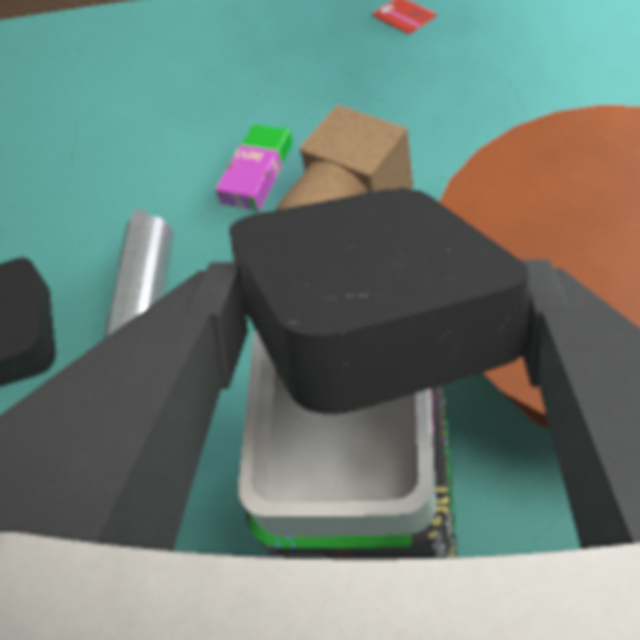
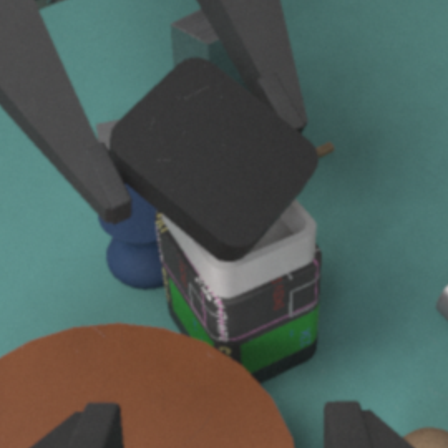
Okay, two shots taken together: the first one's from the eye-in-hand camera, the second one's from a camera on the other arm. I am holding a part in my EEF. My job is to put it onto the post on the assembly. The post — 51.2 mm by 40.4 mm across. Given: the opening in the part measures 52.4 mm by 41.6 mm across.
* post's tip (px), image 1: [335, 406]
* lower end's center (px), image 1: [371, 318]
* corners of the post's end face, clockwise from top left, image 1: [256, 313], [423, 306], [433, 512], [237, 515]
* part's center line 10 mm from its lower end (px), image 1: [367, 273]
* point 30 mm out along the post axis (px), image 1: [309, 335]
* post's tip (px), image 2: [234, 206]
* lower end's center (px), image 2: [208, 167]
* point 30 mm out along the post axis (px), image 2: [232, 139]
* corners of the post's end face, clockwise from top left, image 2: [152, 183], [250, 146], [322, 230], [217, 275]
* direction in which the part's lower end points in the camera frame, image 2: [-0.27, 0.31, 0.91]
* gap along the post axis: 26.8 mm
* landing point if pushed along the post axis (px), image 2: [213, 227]
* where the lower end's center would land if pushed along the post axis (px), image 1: [386, 383]

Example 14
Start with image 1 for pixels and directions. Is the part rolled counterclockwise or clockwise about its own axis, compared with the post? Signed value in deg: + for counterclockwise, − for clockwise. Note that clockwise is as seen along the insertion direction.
25

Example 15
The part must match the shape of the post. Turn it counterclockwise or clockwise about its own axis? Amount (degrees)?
25° clockwise

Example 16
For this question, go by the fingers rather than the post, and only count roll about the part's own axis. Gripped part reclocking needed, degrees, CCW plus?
-23°

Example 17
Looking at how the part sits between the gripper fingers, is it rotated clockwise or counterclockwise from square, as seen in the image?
Counterclockwise

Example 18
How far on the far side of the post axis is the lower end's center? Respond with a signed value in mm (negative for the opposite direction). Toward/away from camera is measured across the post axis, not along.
2.2

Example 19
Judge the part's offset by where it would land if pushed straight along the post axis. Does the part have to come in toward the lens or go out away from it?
in

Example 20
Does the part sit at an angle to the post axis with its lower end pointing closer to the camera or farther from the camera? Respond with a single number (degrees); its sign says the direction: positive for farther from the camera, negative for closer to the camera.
-26

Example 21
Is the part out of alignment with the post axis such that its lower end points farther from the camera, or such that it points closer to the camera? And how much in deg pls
26° closer
